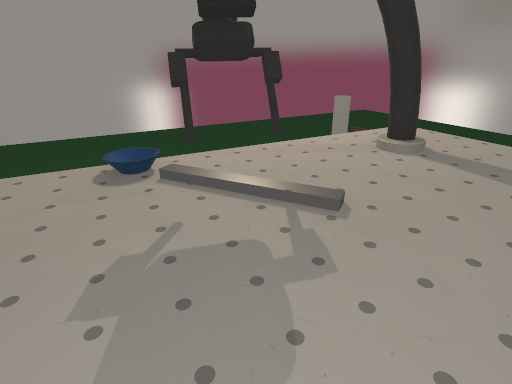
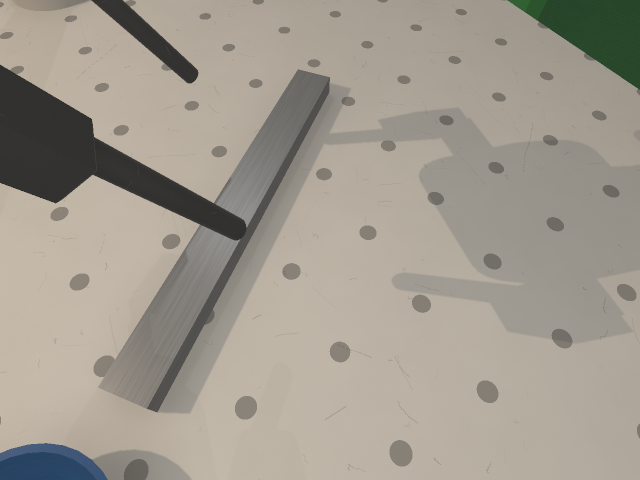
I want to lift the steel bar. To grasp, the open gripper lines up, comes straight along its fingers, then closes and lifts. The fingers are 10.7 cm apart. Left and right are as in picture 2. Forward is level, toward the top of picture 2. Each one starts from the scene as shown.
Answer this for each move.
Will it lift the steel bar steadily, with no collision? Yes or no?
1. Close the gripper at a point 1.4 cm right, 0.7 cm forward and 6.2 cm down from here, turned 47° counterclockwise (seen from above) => Yes
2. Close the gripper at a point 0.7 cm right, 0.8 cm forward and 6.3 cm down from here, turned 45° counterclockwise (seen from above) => Yes
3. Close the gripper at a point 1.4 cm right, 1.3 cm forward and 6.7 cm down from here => No
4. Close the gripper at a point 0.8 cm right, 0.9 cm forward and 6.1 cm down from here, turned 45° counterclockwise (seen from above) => Yes
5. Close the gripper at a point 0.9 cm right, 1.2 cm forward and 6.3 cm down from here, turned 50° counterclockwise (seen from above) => Yes
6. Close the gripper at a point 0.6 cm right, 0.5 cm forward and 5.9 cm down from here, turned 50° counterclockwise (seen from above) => Yes
